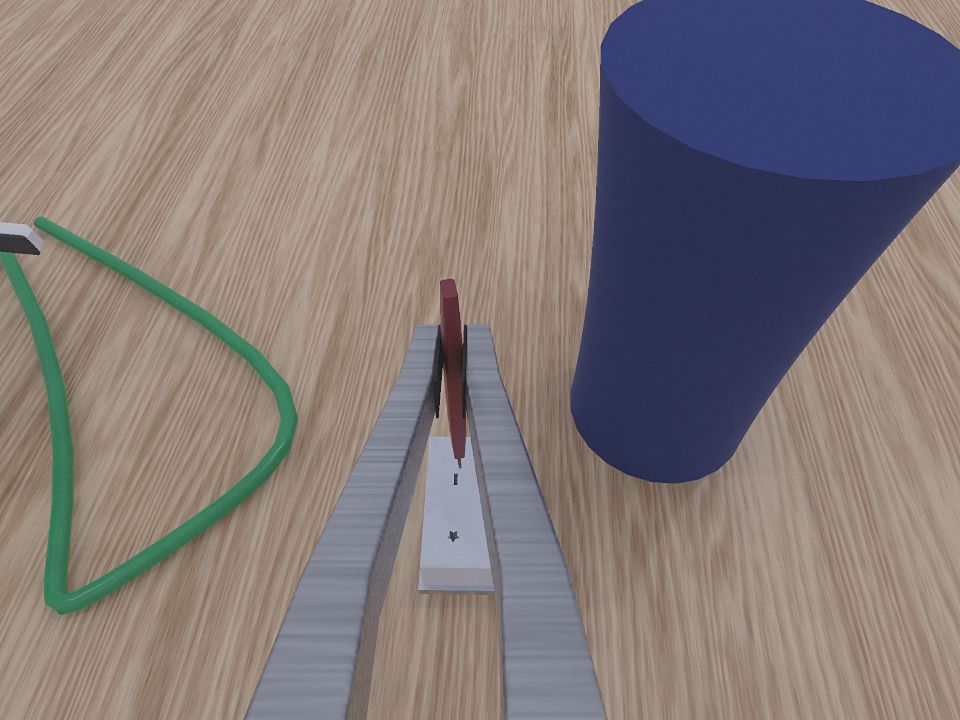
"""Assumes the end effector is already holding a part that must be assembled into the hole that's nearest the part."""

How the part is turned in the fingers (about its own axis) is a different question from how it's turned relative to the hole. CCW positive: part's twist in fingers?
+11°
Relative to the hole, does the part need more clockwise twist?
Yes.
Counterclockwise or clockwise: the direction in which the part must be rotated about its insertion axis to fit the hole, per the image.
clockwise
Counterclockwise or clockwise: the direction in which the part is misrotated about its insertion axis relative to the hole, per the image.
counterclockwise
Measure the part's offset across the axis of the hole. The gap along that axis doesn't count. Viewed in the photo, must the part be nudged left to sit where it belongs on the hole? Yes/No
Yes
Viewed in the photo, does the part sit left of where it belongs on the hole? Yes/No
No
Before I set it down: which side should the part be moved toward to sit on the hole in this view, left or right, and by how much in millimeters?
Left, 1.3 millimeters
